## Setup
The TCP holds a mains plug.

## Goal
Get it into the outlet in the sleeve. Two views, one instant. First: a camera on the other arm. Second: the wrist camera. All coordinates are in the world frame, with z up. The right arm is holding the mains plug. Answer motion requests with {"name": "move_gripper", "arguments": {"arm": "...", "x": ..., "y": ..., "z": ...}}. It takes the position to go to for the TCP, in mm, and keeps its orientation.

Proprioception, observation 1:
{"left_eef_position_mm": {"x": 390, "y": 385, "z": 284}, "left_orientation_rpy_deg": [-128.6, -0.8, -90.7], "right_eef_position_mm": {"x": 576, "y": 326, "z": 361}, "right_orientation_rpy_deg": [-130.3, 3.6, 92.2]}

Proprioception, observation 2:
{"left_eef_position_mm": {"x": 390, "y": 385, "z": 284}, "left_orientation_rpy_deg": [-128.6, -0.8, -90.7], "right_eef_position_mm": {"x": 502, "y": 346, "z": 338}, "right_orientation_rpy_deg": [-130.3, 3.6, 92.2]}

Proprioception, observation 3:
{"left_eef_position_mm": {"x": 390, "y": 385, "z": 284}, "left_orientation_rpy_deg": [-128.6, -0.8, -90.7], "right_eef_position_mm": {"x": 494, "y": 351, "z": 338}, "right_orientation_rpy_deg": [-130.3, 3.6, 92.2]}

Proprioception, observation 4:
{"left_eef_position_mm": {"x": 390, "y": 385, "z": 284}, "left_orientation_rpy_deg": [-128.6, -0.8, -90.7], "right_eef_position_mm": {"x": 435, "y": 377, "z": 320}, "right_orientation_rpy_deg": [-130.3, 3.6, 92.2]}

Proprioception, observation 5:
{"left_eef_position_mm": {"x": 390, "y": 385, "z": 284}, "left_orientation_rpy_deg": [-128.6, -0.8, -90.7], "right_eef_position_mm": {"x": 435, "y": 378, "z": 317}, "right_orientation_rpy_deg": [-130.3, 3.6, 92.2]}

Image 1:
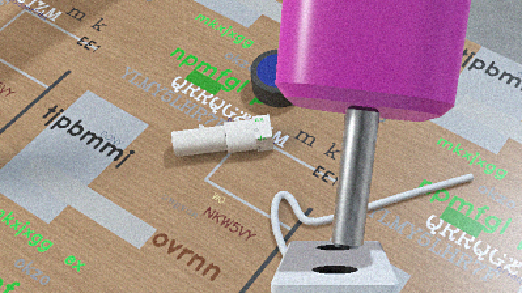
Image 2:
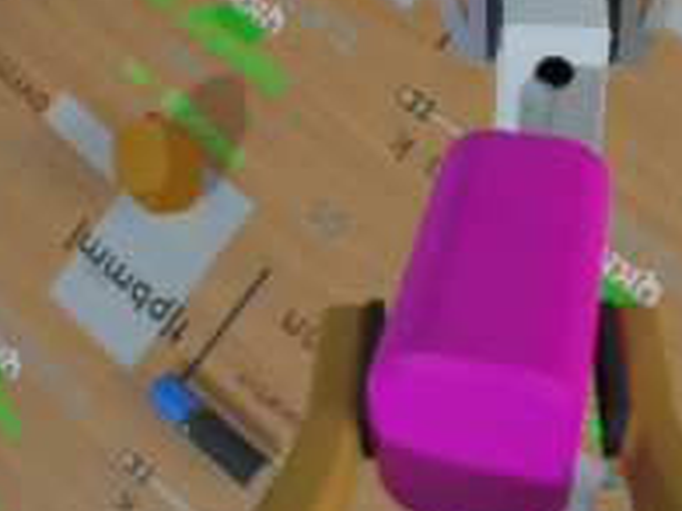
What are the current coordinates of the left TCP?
{"x": 390, "y": 385, "z": 284}
